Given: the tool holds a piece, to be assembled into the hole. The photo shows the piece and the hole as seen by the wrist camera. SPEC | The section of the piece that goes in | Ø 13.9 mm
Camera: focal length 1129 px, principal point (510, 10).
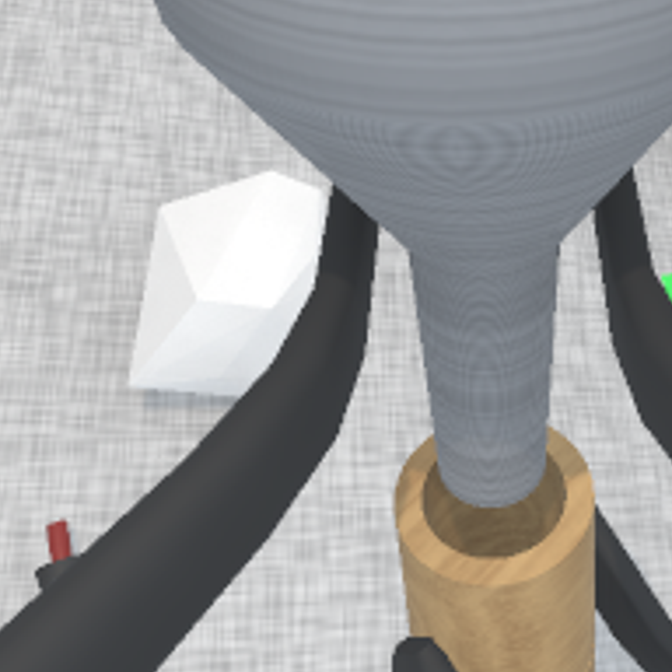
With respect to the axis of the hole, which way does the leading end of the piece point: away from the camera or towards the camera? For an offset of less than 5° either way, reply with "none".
none
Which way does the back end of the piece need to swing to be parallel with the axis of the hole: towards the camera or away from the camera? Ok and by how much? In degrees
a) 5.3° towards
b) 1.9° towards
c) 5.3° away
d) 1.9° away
d
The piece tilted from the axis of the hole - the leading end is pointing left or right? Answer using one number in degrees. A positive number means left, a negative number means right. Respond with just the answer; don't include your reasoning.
1.1
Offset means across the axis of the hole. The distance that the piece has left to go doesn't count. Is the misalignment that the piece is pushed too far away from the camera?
Yes
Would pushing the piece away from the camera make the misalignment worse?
Yes
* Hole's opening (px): (493, 493)
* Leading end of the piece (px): (492, 460)
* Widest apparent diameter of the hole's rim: 145 px
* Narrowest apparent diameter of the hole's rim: 123 px
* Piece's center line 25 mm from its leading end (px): (485, 281)
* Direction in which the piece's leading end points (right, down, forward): [0.02, 0.86, 0.51]
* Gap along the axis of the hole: 2.0 mm
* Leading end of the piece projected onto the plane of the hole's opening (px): (492, 473)
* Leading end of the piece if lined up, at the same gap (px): (493, 479)
